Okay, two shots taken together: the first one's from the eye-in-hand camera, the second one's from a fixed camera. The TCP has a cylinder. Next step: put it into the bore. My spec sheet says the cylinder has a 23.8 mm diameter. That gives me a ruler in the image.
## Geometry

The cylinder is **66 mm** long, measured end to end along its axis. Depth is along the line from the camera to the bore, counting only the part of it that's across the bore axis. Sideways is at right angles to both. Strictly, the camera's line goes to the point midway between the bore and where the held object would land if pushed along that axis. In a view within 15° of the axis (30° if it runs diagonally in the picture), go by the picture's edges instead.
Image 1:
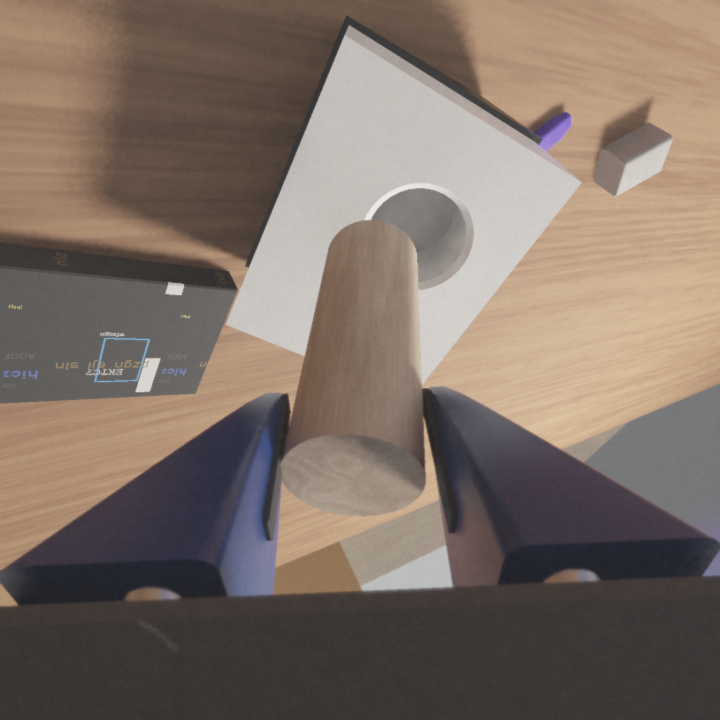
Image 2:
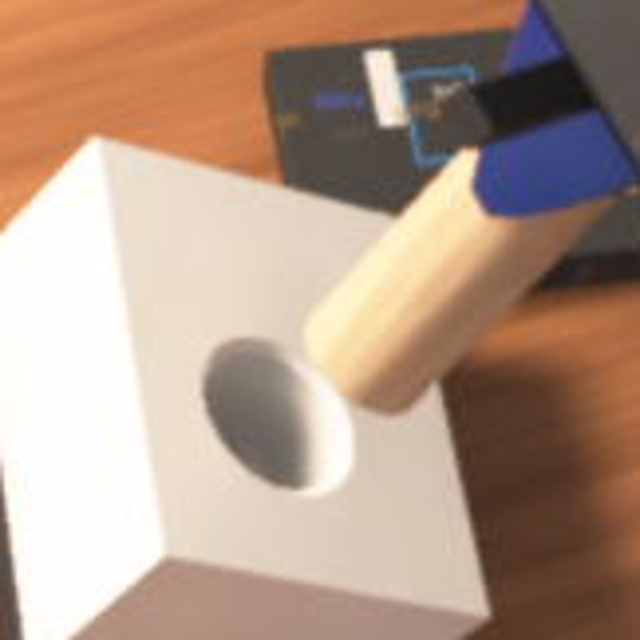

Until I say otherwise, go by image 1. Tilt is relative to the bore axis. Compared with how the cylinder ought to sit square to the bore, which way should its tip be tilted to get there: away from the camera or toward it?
Away from the camera
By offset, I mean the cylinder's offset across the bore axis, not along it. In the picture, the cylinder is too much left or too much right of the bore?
Too much left
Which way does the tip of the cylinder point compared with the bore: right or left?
Right
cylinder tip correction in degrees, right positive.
-4
